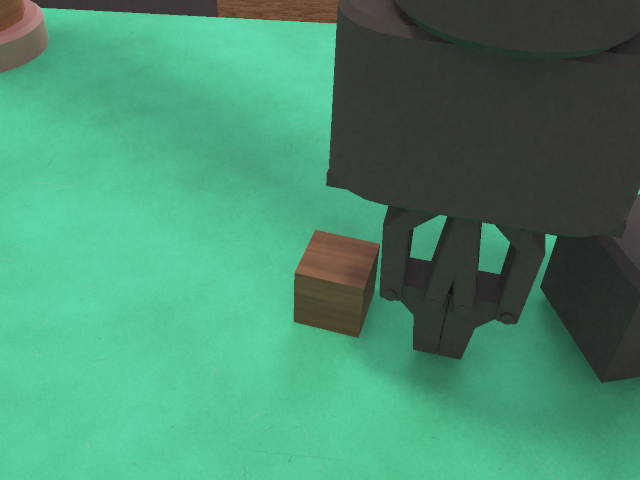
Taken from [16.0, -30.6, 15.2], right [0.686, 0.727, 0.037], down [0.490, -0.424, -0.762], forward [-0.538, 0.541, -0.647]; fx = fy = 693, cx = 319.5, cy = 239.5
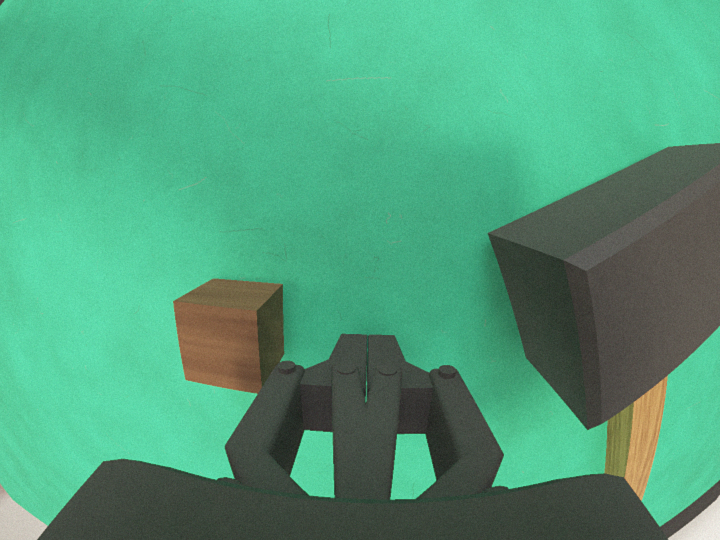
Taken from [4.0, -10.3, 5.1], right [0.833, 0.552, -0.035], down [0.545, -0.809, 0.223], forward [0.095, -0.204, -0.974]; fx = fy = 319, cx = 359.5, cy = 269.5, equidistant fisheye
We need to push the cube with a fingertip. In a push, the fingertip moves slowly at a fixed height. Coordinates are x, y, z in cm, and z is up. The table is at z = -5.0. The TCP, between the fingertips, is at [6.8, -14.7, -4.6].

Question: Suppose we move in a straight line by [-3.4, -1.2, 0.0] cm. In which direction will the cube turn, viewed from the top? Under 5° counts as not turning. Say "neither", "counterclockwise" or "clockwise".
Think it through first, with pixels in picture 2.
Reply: The push goes from [367, 354] to [265, 327].
In picture 2, it goes mostly left.
The center of mass is at [233, 331]. Projected to the push's height, it's at [243, 321].
The push's line passes through the center of mass.
Pushing left, through the center of mass, slides it with almost no turn.
Answer: neither

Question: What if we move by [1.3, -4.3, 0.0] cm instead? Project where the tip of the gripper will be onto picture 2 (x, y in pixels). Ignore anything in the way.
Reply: [333, 444]
